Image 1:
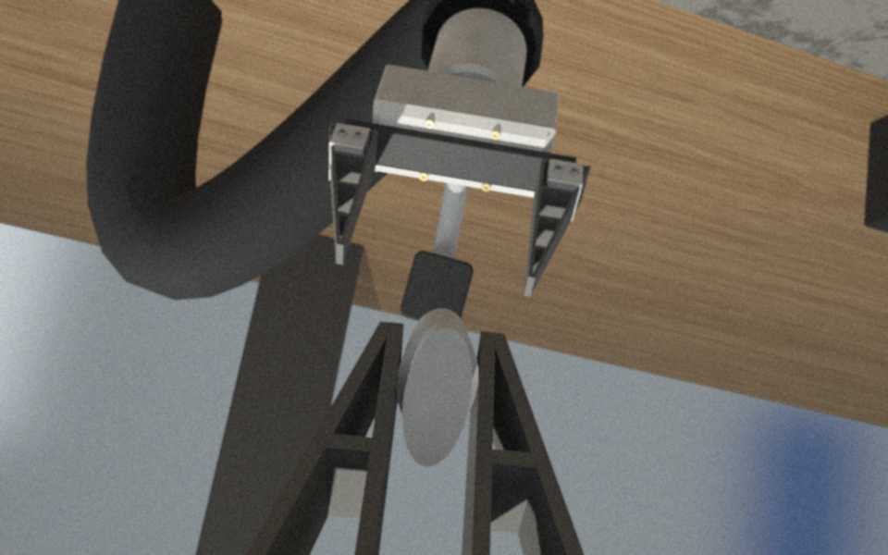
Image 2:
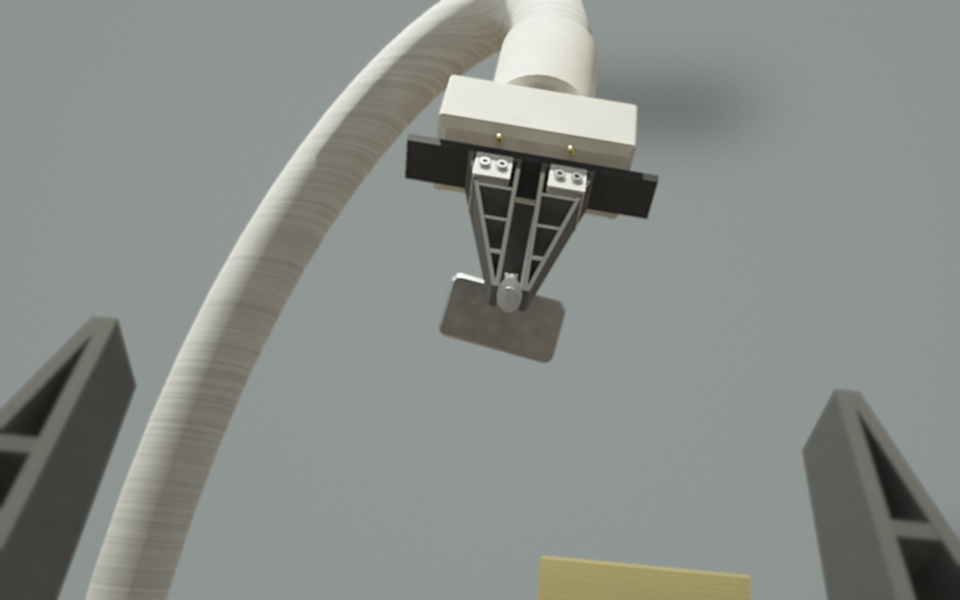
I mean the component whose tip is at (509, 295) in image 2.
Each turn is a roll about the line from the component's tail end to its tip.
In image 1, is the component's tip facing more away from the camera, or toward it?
away

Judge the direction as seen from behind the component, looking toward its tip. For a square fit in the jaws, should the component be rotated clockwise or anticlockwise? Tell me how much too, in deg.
anticlockwise, 4°

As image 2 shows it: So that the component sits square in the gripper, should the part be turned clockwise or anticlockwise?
clockwise
